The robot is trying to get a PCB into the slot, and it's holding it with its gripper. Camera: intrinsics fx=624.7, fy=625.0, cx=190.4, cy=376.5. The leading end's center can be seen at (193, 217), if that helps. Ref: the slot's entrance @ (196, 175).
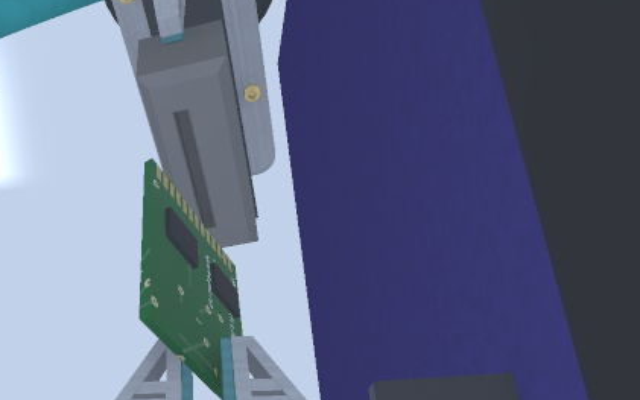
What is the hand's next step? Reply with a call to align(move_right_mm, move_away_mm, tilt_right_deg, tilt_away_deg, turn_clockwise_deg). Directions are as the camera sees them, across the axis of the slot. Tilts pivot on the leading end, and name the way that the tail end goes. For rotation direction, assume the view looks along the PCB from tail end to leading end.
align(1.0, 7.2, 0, 1, 20)

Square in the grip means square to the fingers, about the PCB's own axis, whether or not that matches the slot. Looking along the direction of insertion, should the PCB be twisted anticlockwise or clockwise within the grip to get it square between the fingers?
clockwise

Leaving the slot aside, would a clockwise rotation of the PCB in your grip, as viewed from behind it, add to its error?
No
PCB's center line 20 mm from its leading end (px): (197, 292)
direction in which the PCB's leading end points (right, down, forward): [-0.03, -0.78, 0.63]
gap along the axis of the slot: 23.7 mm
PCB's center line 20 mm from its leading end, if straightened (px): (196, 294)
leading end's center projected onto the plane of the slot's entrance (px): (190, 145)
